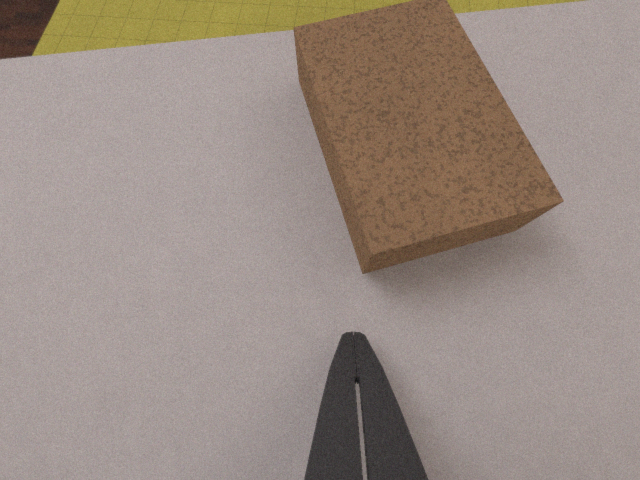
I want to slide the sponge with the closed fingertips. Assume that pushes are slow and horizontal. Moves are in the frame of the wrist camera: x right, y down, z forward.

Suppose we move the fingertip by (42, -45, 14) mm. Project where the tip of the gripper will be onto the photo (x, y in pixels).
(447, 221)

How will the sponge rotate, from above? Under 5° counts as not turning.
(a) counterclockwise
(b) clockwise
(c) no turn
a

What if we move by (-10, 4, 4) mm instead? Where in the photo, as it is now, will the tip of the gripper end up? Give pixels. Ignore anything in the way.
(326, 340)

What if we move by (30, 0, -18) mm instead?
(449, 351)

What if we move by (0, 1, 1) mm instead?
(352, 335)
